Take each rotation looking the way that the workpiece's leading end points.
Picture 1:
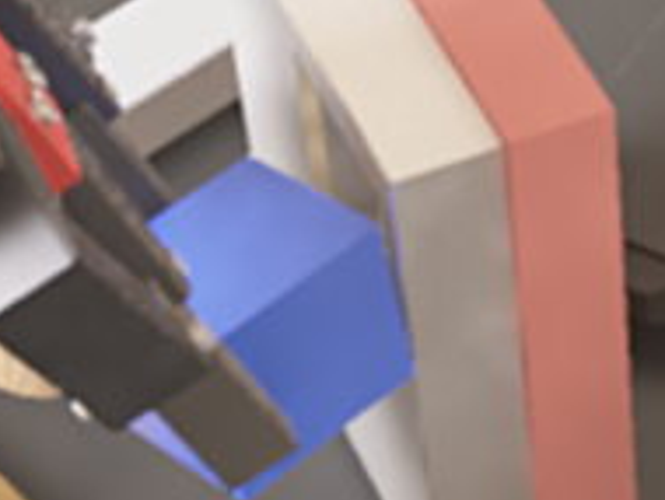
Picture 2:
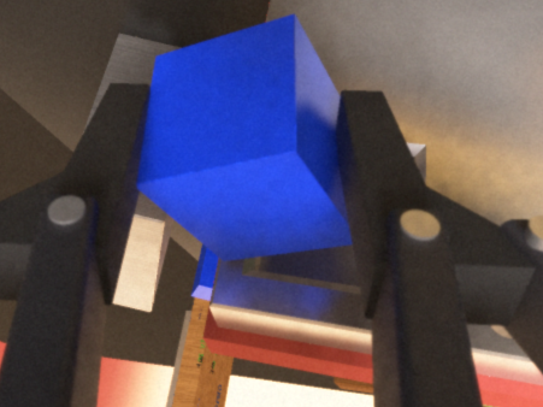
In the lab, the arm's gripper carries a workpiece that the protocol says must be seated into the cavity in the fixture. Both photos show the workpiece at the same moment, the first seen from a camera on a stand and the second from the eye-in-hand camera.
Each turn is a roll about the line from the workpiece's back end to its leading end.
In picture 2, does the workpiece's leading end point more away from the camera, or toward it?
Away

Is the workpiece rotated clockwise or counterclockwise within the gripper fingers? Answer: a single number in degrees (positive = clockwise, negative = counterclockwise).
1
